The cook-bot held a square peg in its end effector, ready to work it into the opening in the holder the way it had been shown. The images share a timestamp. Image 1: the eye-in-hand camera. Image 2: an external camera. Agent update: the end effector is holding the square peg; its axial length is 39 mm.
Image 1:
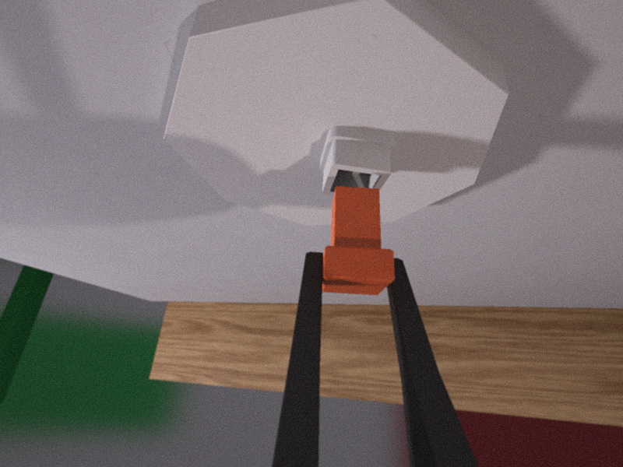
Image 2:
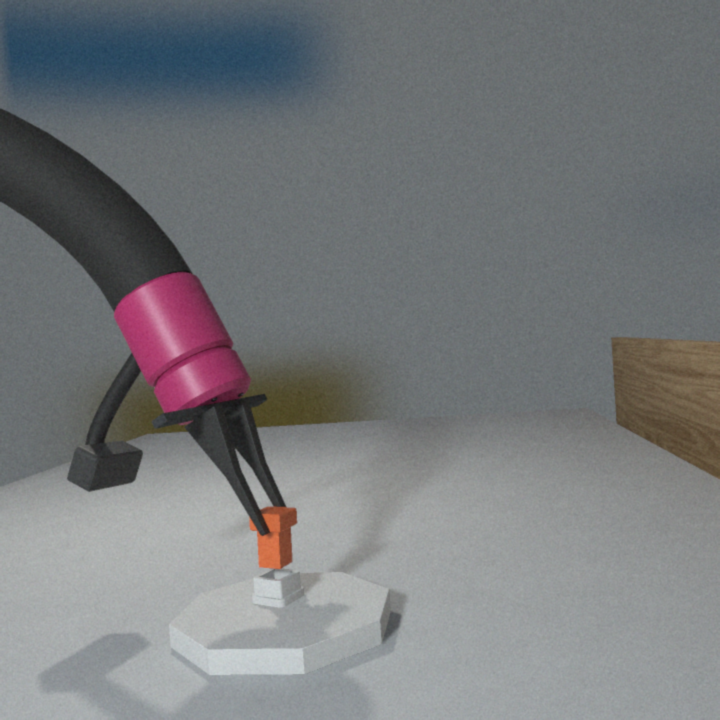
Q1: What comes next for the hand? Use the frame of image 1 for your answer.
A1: Turn the square peg 7° clockwise, as seen from its tail end. Then slide it straight in.
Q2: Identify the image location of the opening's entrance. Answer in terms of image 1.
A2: (354,183)
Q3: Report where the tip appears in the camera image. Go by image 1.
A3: (354,197)
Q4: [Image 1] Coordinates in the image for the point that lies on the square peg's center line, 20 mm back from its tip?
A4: (354,240)
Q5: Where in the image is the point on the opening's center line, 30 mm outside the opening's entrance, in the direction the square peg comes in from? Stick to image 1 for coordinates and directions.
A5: (352,247)
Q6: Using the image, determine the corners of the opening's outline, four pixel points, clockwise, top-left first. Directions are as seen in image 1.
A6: (338,169), (381,175), (368,196), (329,191)
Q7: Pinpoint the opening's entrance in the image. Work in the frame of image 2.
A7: (276,574)
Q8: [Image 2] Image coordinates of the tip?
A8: (275,564)
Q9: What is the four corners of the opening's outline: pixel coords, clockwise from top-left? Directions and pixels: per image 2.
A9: (258,576), (274,569), (294,571), (279,579)
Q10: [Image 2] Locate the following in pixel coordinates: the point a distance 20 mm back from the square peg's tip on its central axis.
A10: (274,537)
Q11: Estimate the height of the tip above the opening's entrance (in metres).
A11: 0.0068
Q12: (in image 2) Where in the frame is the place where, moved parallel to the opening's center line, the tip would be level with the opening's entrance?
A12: (276,574)
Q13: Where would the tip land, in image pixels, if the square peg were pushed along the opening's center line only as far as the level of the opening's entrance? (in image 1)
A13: (354,183)
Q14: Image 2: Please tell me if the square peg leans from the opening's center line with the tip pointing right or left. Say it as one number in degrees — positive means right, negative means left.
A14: -1
